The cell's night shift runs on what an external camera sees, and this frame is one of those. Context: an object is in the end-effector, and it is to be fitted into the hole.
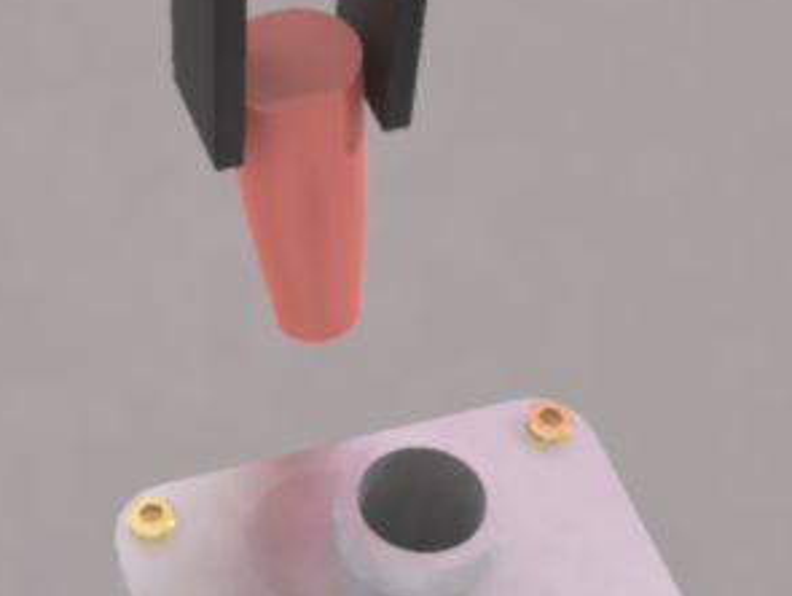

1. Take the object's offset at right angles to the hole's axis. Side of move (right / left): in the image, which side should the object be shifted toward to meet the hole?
Right
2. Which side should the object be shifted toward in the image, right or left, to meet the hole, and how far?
Right, 17 mm
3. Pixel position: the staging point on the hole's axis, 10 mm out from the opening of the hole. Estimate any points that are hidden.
x=430, y=451
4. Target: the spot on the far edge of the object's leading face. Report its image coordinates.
x=321, y=272
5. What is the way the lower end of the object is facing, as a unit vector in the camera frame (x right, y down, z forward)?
[0.14, 0.51, 0.85]
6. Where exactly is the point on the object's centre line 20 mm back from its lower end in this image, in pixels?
x=305, y=206
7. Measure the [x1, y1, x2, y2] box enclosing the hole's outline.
[356, 446, 487, 553]
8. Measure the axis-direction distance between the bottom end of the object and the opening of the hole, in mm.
2
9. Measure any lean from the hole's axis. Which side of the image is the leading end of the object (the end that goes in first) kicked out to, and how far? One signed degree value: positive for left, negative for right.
-7°
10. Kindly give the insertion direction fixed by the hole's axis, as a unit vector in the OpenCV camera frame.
[0.01, 0.55, 0.83]
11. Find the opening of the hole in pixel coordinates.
x=421, y=498
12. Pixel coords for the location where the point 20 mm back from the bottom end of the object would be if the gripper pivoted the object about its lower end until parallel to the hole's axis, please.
x=325, y=201
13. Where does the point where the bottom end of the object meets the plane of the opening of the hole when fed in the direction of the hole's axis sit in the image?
x=316, y=316
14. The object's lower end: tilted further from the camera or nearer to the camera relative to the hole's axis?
further
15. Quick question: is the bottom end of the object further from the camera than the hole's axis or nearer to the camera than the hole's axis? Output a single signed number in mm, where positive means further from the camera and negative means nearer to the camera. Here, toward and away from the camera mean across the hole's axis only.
29
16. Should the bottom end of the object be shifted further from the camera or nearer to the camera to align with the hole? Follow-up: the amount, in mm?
29 mm nearer
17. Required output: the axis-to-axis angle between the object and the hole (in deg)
8
